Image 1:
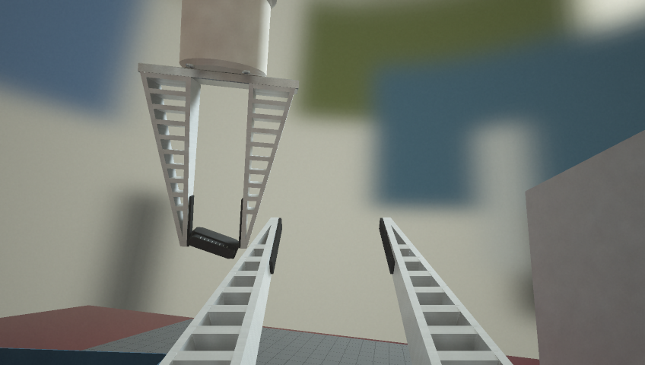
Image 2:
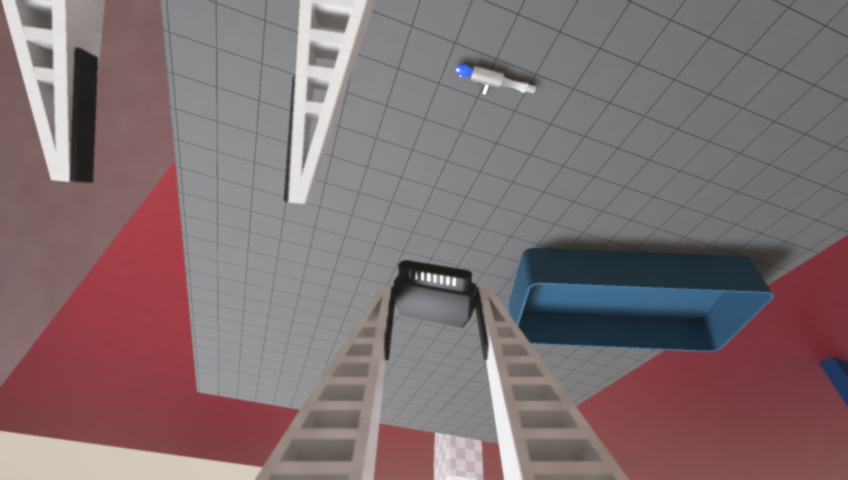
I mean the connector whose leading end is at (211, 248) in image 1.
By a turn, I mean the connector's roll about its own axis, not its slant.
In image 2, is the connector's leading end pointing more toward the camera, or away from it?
Toward

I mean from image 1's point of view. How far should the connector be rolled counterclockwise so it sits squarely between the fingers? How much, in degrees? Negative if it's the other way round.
+18.4
